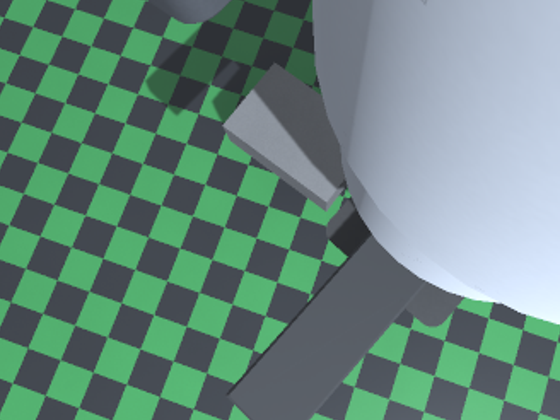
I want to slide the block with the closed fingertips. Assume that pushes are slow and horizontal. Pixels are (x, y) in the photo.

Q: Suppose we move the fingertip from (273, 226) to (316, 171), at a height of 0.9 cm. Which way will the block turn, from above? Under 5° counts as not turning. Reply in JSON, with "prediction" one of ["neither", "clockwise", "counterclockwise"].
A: {"prediction": "counterclockwise"}
